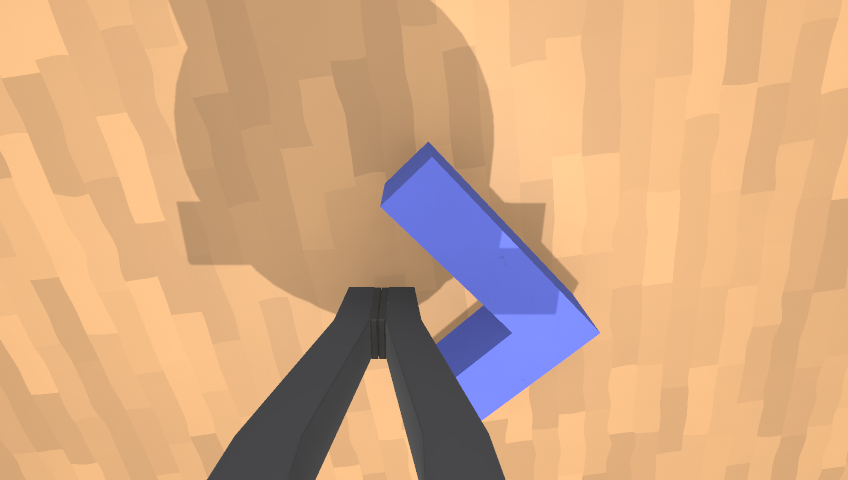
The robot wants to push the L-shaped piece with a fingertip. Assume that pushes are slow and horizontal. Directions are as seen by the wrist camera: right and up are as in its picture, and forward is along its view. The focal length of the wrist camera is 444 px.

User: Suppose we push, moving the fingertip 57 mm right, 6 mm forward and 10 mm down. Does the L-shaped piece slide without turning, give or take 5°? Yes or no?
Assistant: No

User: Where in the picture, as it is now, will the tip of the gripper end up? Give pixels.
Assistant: (530, 328)

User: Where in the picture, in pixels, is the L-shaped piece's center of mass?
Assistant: (483, 301)

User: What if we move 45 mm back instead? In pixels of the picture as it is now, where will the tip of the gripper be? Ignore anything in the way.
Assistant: (366, 329)

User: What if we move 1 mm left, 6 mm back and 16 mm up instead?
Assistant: (377, 264)
